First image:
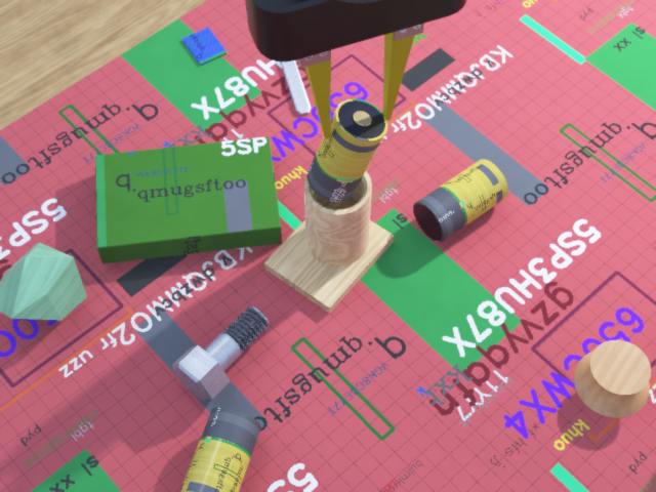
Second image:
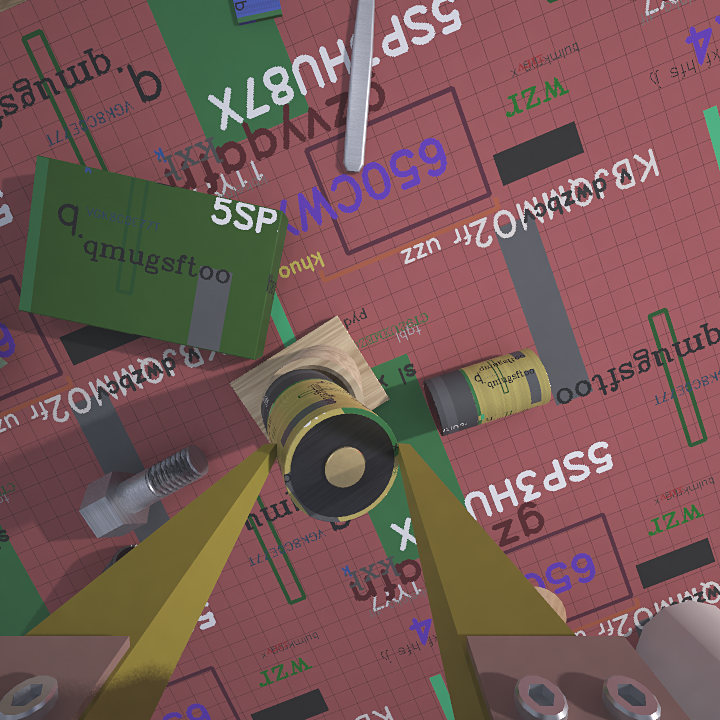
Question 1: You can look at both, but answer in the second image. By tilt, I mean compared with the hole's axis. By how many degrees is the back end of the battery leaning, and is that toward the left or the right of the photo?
18°, toward the right.
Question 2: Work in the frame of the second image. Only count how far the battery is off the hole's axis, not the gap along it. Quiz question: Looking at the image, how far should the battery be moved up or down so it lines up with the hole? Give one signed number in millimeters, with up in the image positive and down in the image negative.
-1.7 mm
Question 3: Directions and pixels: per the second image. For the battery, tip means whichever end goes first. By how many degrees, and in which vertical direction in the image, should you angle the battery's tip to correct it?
2° down
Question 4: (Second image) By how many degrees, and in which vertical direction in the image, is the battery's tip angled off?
2° up
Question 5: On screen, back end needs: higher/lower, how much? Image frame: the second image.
Higher, 2°
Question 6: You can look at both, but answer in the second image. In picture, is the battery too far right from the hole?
No
